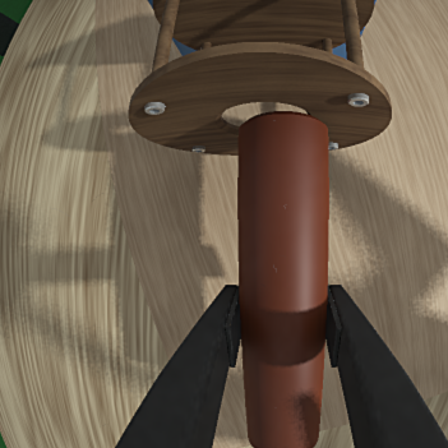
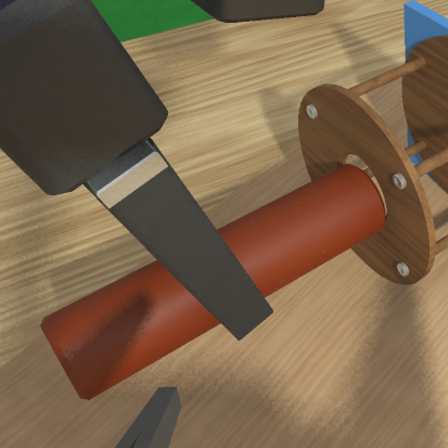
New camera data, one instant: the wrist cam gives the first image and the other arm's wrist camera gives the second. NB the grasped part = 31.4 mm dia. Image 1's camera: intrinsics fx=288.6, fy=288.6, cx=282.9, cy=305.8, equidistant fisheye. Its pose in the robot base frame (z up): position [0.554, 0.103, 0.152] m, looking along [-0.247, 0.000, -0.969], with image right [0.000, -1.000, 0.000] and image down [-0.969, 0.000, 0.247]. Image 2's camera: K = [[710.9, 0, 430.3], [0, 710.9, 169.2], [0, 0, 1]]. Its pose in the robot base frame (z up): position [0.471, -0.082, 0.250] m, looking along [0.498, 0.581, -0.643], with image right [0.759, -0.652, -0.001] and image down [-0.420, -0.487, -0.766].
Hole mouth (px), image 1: [264, 122]
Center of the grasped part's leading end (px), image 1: [283, 125]
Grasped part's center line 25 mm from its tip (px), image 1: [283, 192]
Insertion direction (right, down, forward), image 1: [0.00, -0.97, -0.25]
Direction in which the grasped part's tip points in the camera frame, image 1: [0.00, -0.97, -0.25]
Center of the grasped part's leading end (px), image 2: [365, 195]
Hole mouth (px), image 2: [361, 189]
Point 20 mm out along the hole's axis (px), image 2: [322, 210]
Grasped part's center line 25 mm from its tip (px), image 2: [315, 223]
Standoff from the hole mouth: 2.4 mm
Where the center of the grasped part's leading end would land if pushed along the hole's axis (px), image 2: [370, 193]
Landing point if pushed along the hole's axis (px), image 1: [283, 119]
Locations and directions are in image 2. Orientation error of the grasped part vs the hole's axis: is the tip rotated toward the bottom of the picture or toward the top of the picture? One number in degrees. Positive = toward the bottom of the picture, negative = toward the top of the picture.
0.0
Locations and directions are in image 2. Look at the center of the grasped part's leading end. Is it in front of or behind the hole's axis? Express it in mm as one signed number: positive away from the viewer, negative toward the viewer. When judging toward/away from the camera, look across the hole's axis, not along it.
-6.2
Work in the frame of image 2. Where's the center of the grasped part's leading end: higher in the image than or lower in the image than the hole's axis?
Lower
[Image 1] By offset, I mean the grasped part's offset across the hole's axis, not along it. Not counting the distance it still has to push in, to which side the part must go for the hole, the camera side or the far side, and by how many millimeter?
To the far side, 2.4 mm.
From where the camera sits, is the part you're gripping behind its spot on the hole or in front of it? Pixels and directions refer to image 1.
In front
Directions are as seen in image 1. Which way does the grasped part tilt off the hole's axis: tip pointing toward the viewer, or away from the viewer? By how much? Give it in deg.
0.0°
